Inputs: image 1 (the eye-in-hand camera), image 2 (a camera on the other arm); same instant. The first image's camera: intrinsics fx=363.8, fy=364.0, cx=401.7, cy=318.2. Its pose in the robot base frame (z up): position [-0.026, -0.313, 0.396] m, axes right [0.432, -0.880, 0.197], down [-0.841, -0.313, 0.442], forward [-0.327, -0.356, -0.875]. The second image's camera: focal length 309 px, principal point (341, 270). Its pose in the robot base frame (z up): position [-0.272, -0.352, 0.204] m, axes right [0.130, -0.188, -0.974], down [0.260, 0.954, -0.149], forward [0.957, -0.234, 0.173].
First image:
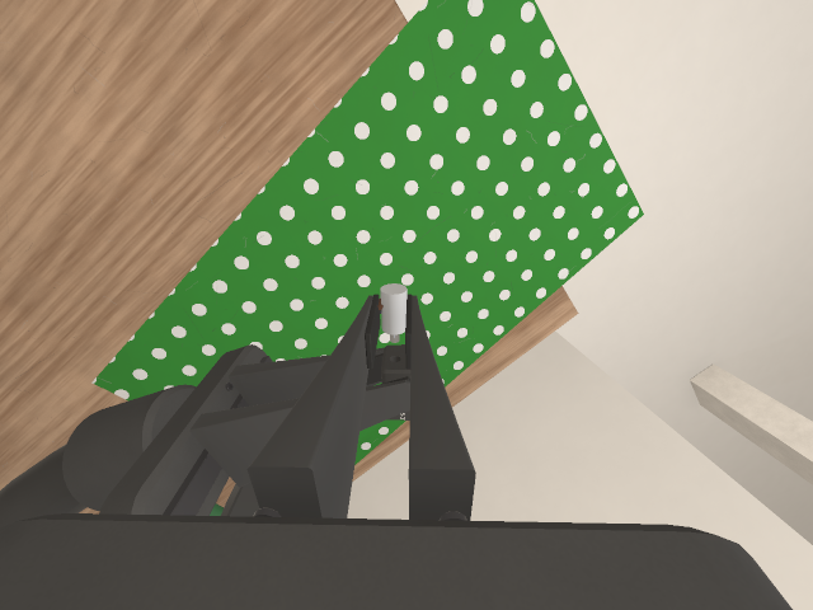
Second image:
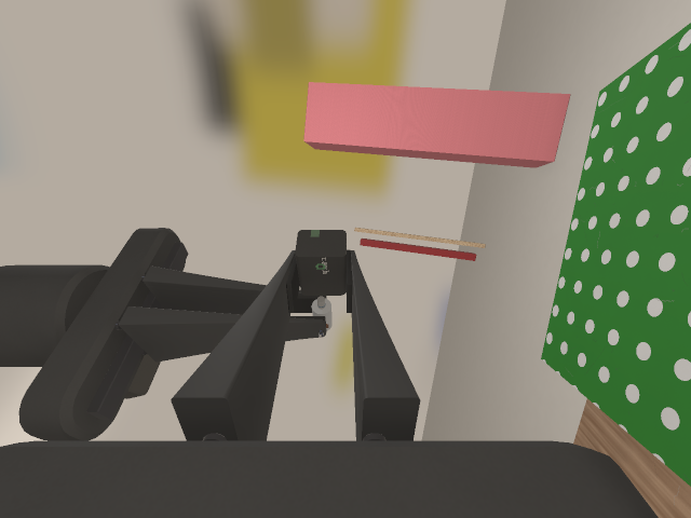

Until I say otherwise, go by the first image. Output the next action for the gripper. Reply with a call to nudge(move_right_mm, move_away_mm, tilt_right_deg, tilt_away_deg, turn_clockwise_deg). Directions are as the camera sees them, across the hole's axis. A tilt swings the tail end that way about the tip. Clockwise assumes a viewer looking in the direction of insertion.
nudge(0.1, 0.2, 0, 0, 0)
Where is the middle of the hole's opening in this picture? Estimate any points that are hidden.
(395, 358)
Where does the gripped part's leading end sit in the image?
(394, 340)
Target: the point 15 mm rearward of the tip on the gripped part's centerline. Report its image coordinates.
(394, 313)
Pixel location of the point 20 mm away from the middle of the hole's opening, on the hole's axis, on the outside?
(394, 324)
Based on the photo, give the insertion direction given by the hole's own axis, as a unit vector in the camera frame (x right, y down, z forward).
[0.01, 0.88, 0.48]
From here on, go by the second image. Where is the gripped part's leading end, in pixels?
(321, 299)
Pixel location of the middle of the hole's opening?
(320, 287)
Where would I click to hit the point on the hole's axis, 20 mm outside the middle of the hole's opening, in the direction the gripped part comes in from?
(322, 307)
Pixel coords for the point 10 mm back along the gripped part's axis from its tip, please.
(321, 308)
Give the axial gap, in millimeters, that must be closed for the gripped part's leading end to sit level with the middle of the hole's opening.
11 mm
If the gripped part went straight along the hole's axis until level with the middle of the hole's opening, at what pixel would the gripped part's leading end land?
(320, 287)
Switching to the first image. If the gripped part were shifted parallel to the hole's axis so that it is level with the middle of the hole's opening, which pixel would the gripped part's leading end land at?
(395, 359)
